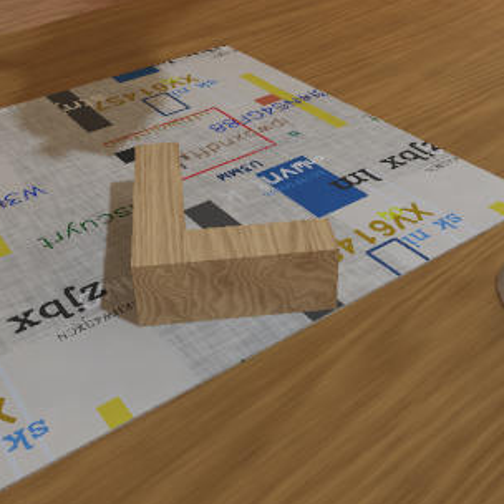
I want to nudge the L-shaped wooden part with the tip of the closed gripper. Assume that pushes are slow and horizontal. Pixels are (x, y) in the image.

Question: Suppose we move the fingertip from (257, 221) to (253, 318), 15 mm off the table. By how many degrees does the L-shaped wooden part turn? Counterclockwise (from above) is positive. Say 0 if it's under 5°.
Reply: -40
